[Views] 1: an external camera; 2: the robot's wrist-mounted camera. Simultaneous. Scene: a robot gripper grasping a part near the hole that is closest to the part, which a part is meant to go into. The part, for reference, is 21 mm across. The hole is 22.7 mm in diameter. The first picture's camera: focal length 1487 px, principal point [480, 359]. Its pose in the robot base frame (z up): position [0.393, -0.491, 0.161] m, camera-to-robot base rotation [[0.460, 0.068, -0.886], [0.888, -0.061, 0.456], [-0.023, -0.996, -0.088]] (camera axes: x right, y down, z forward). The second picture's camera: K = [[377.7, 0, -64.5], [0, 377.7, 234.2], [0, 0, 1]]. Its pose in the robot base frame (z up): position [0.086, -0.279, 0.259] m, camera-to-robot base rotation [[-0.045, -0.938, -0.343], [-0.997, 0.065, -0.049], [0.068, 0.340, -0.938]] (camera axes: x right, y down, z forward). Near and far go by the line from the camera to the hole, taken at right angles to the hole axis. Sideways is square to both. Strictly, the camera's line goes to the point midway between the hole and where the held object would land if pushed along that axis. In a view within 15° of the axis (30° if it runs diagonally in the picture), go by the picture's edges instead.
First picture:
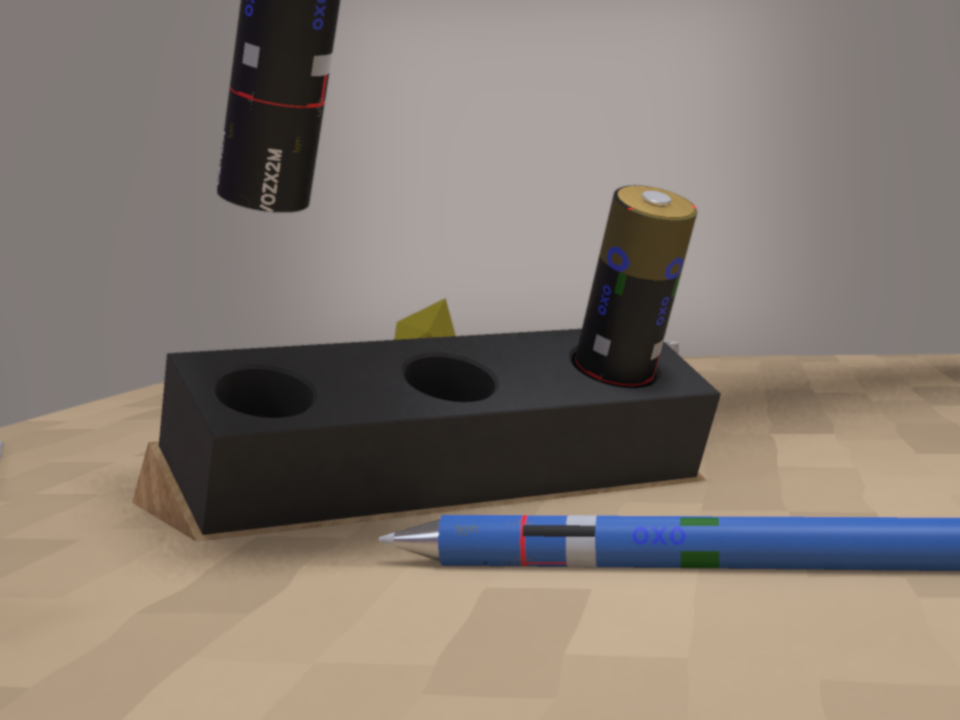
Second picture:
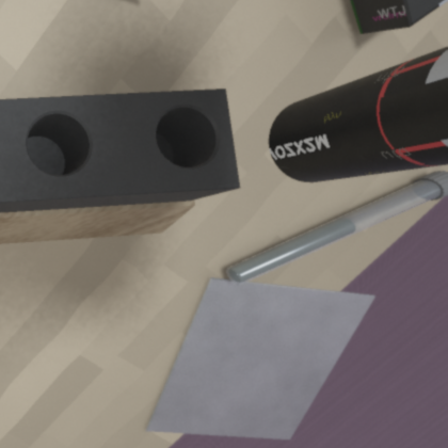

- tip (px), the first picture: [262, 198]
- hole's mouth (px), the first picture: [264, 390]
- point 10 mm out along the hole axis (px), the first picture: [269, 352]
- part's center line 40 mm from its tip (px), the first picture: [287, 21]
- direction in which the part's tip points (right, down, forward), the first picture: [-0.19, 0.92, 0.35]
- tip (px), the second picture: [309, 141]
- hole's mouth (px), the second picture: [187, 136]
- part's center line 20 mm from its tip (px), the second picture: [407, 117]
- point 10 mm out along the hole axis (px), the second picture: [208, 125]
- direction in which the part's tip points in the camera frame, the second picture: [0.01, -0.01, 1.00]
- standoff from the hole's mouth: 41 mm
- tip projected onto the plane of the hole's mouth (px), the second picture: [192, 179]
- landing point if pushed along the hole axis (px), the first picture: [244, 356]
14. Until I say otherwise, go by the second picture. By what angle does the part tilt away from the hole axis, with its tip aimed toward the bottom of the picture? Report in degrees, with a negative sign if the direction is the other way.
-4
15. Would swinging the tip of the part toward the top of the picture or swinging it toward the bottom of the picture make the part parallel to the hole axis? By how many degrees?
down, 4°
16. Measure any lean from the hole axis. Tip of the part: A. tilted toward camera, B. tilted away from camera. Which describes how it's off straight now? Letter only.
B
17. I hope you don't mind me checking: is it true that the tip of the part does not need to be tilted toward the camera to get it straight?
No
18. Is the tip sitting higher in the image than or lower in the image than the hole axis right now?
lower
